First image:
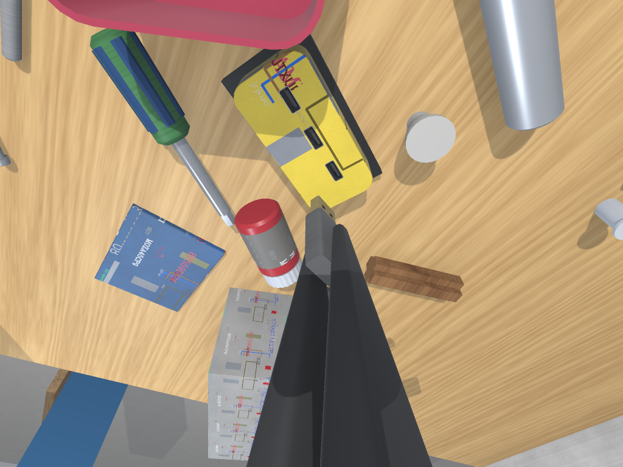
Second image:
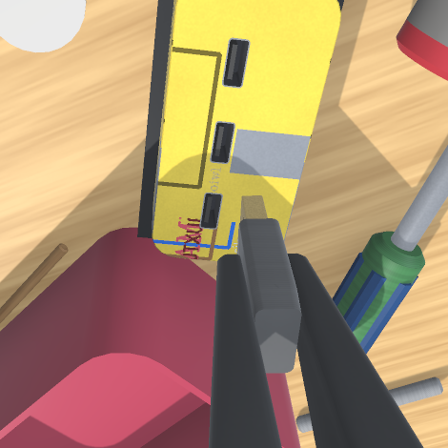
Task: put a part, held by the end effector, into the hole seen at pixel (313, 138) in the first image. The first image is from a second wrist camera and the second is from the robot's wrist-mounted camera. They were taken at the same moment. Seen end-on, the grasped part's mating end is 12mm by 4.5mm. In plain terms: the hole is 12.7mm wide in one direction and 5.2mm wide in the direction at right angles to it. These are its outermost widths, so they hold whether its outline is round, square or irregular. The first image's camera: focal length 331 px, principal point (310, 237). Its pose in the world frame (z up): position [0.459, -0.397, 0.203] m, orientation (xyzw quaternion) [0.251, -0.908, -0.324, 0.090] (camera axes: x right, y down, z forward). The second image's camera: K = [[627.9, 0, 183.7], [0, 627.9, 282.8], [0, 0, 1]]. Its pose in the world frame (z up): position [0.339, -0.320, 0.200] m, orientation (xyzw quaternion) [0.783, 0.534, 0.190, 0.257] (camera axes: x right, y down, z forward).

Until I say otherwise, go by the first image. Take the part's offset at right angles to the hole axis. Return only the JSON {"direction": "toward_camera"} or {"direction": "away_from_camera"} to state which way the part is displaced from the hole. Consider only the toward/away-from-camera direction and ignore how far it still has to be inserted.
{"direction": "away_from_camera"}
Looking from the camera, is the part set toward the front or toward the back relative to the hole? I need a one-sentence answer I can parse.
It is set toward the back.
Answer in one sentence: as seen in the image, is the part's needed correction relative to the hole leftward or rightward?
Its needed correction is leftward.
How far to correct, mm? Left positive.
3.3 mm
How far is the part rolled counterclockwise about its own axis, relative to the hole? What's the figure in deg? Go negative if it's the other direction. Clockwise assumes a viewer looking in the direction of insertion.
7
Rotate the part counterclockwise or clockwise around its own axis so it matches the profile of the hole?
clockwise
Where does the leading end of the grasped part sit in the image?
(322, 206)
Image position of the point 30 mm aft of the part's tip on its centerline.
(325, 252)
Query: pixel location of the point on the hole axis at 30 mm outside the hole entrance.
(314, 162)
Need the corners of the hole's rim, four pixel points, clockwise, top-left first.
(303, 130), (311, 126), (323, 145), (315, 149)
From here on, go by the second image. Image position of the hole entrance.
(222, 143)
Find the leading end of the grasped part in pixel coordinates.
(250, 219)
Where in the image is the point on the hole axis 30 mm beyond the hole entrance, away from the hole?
(230, 191)
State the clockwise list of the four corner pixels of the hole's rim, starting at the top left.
(217, 122), (234, 123), (227, 163), (210, 161)
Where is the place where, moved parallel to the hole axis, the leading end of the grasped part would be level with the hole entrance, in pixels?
(229, 116)
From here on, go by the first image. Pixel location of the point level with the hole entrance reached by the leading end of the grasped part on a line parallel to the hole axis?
(319, 150)
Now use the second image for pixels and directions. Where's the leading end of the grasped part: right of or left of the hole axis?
right
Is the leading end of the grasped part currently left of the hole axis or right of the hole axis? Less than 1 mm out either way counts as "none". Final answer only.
right
